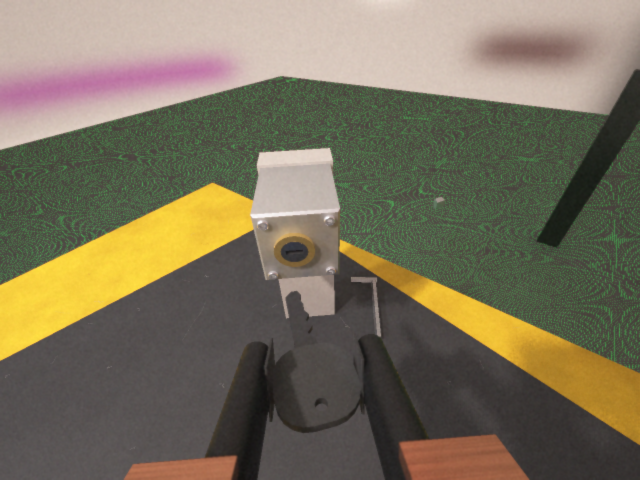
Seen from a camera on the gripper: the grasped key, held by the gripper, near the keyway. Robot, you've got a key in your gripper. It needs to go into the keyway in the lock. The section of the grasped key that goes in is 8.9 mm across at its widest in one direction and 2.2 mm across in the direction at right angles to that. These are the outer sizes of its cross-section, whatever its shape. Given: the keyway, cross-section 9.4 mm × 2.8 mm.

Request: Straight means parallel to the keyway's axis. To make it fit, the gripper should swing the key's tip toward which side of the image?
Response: Right

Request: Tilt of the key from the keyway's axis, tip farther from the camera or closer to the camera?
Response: Farther

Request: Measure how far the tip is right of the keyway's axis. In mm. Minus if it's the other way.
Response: -0.1

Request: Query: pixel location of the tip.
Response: (294, 293)

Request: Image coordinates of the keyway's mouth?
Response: (294, 252)

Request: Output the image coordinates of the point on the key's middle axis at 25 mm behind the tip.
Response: (304, 335)

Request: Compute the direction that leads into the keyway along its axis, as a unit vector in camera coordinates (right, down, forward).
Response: [-0.07, -0.63, 0.77]

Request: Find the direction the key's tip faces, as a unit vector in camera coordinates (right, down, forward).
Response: [-0.23, -0.50, 0.84]

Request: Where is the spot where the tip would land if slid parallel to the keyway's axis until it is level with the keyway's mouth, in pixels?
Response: (294, 251)
